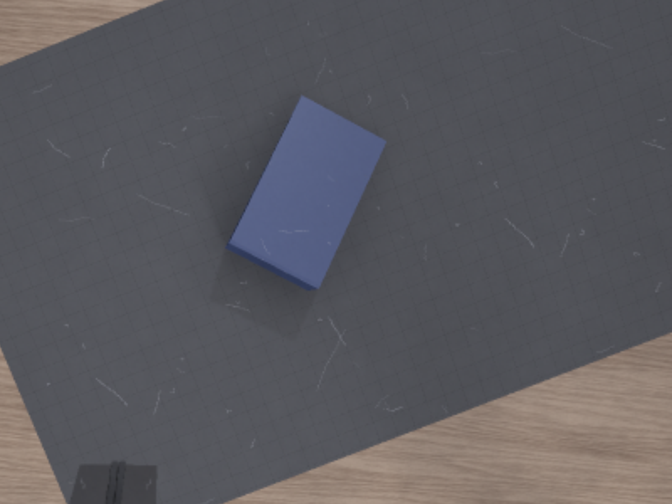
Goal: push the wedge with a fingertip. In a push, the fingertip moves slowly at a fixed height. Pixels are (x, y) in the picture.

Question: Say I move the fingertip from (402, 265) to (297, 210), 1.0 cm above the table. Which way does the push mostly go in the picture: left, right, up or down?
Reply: left

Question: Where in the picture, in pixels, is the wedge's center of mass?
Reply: (297, 212)

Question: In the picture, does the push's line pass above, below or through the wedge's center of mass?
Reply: Through it

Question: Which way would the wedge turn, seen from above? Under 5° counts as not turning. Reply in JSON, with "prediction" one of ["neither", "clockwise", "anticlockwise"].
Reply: {"prediction": "neither"}
